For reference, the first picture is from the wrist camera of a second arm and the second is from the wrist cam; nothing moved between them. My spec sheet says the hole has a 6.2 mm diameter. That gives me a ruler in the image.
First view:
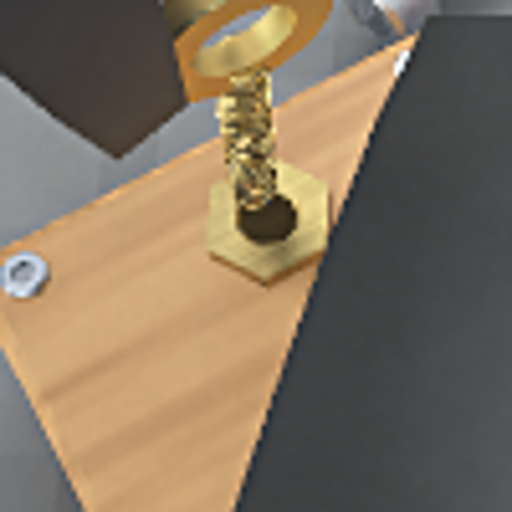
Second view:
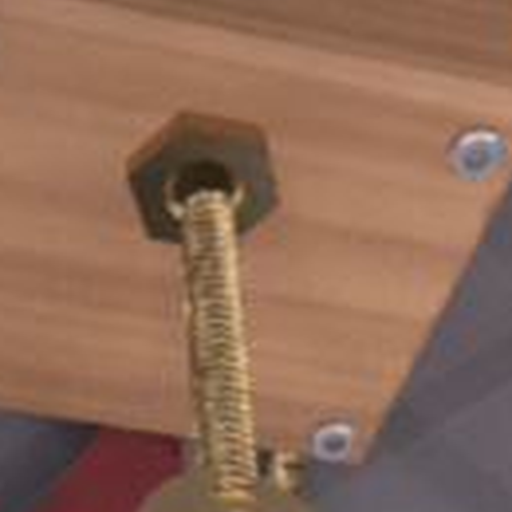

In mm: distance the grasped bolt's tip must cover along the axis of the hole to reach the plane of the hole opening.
4 mm

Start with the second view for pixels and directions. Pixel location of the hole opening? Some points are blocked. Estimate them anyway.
[203, 192]

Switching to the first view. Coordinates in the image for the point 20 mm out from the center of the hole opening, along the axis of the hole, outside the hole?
[241, 129]

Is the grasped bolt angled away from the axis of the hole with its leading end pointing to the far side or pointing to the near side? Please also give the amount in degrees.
6.6 degrees to the far side

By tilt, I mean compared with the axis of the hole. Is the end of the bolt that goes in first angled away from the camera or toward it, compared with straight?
away

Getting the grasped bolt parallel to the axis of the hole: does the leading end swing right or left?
right

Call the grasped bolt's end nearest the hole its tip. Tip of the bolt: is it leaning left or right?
Left.

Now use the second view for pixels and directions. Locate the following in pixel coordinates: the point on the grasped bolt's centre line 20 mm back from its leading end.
[219, 387]

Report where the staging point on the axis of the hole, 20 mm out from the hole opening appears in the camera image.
[214, 342]

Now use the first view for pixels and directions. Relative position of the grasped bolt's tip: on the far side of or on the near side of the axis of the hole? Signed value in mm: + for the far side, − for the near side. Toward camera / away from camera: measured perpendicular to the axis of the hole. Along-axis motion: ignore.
1

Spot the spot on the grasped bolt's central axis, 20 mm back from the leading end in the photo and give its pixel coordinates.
[245, 113]

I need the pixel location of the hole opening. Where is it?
[267, 216]

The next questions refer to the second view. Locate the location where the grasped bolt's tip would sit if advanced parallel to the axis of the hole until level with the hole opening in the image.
[205, 178]

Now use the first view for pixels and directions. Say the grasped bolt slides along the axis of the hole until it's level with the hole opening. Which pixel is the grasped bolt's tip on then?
[258, 206]

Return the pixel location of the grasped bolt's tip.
[253, 188]

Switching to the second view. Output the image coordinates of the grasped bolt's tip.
[207, 209]

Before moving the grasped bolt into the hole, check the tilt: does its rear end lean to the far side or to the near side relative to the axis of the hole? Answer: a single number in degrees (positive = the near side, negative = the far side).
-7.7
